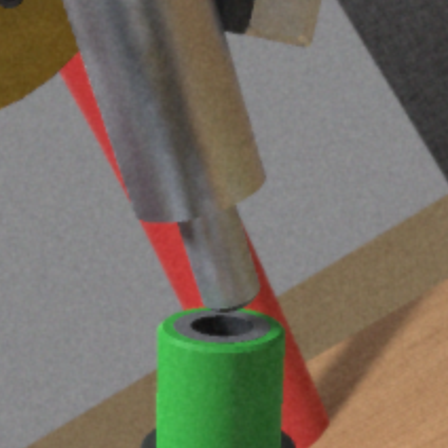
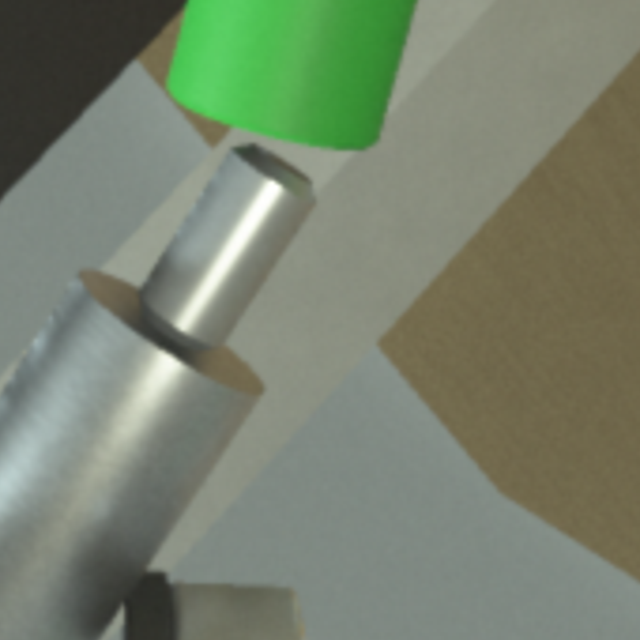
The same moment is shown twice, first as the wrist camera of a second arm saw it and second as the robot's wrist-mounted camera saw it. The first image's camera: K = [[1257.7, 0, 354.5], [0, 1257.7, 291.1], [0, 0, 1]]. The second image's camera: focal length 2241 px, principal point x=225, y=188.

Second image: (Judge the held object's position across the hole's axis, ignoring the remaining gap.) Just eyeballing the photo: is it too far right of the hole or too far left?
It's too far right.

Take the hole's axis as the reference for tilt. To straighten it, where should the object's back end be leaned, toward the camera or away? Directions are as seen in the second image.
It should be leaned away from the camera.

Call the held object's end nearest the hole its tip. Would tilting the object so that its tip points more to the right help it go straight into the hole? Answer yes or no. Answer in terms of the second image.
no

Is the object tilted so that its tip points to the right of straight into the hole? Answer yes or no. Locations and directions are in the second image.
yes
